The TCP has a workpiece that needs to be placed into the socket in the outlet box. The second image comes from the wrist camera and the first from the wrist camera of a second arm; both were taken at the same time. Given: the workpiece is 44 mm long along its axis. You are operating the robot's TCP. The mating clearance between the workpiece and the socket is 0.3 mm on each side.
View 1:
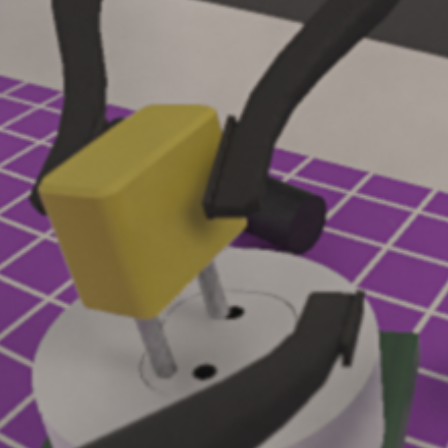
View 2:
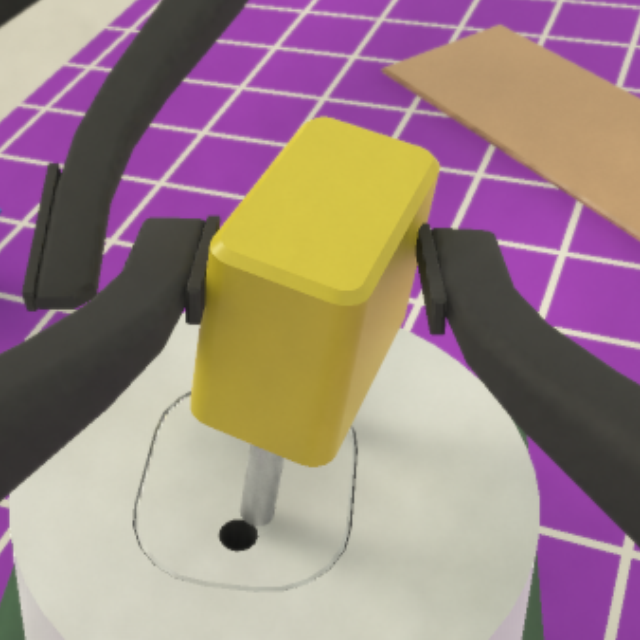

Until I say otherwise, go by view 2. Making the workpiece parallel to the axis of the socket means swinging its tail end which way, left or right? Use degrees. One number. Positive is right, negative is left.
-7

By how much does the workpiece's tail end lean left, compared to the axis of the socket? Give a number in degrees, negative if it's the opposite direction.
-7

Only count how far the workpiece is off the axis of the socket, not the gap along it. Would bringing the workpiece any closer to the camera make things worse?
No

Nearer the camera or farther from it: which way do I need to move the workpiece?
Nearer the camera.

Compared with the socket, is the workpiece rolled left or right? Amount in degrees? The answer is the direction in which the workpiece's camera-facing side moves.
Left, 16 degrees

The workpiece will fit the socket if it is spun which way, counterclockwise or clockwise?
counterclockwise

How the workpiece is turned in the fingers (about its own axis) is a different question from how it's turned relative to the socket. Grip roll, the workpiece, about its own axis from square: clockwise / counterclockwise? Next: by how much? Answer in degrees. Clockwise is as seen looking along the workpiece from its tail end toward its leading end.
Clockwise, 20 degrees

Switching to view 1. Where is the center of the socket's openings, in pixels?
(219, 341)

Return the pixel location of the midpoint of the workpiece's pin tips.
(194, 343)

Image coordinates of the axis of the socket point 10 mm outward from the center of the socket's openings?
(211, 300)

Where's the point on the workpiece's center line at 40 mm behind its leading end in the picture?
(134, 162)

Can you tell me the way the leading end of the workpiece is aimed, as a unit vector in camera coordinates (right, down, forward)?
[0.16, 0.87, 0.46]

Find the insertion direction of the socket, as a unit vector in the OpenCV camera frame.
[0.04, 0.88, 0.48]

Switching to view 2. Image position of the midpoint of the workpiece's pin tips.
(284, 463)

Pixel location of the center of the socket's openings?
(248, 476)

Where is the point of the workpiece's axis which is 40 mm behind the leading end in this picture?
(329, 222)

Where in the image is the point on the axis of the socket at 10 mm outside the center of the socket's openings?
(248, 420)

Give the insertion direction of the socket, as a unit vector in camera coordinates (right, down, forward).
[0.00, 0.87, 0.49]

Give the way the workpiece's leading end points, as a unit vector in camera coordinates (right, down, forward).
[-0.12, 0.86, 0.49]

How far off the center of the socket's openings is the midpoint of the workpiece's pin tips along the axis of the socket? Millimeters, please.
1 mm

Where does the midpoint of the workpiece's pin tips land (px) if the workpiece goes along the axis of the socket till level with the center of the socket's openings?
(284, 467)

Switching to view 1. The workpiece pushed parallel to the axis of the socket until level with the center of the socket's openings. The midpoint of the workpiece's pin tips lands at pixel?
(194, 346)

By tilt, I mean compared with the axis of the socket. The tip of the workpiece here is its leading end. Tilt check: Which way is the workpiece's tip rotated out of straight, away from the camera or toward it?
The tip is rotated 3° toward the camera.

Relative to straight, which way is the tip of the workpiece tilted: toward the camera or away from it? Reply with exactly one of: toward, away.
toward
